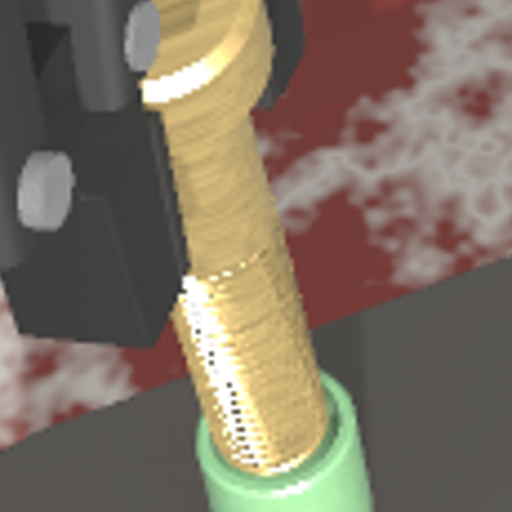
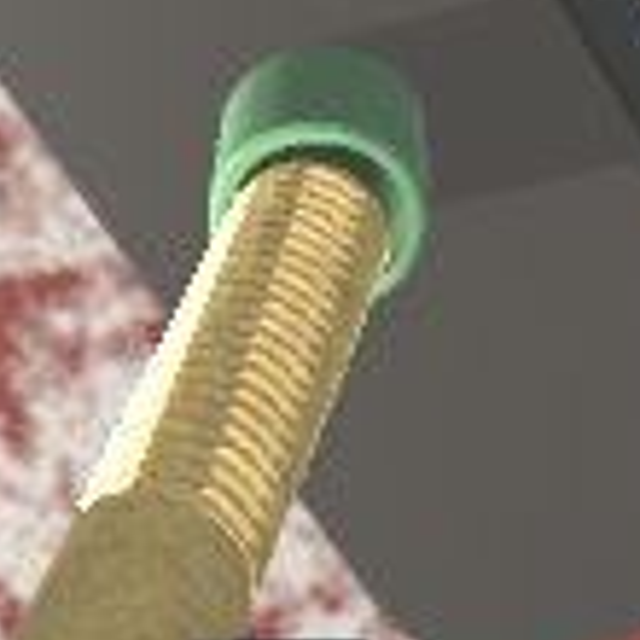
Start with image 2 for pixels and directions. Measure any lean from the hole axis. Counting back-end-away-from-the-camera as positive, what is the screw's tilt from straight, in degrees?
4 degrees
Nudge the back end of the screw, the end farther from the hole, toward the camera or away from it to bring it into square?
Toward the camera
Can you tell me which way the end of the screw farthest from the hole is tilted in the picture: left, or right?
Left
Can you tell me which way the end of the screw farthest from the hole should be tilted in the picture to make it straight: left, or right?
Right
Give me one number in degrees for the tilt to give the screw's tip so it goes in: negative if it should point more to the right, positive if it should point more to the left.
+11°
